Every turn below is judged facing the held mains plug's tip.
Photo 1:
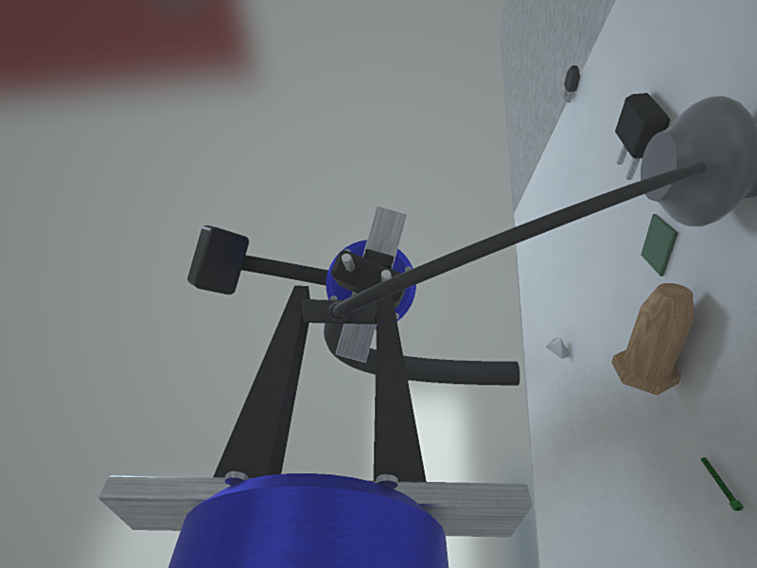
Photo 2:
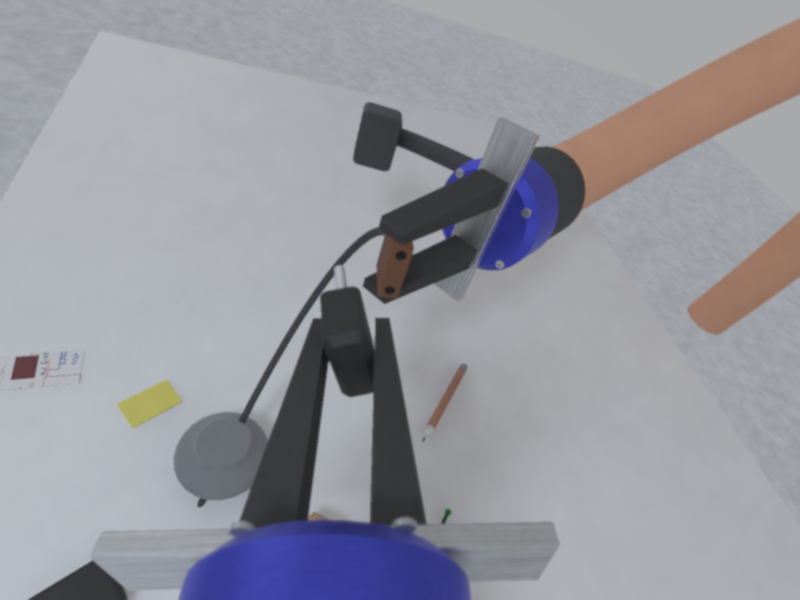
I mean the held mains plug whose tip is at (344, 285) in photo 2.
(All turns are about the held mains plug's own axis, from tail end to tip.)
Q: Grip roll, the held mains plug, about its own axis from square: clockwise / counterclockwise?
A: clockwise
